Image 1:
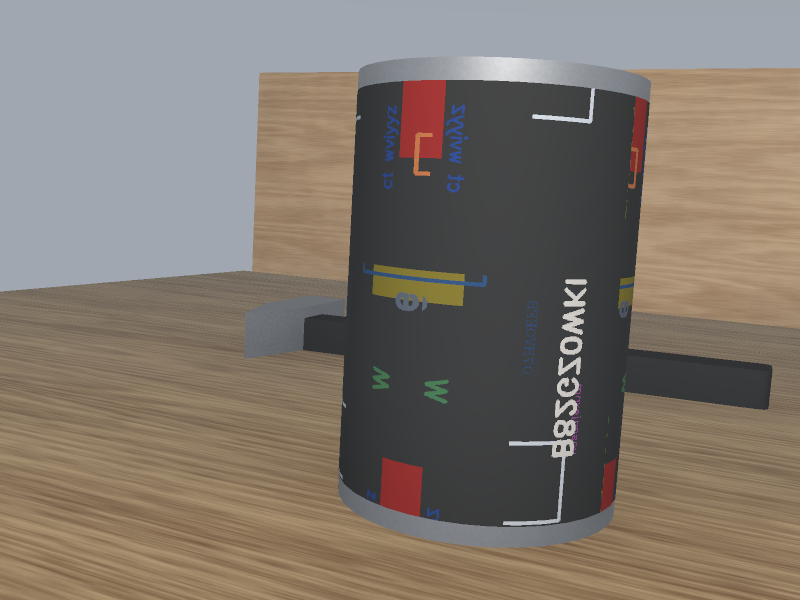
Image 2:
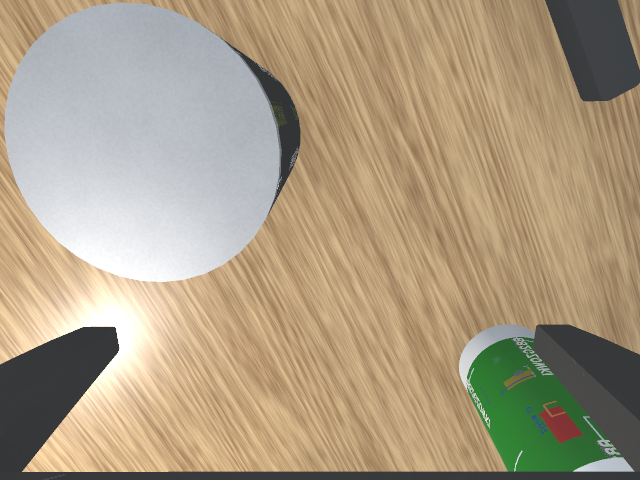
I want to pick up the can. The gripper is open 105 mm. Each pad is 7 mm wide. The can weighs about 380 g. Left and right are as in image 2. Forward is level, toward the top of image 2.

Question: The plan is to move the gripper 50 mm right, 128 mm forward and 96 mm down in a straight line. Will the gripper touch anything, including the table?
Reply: Yes.
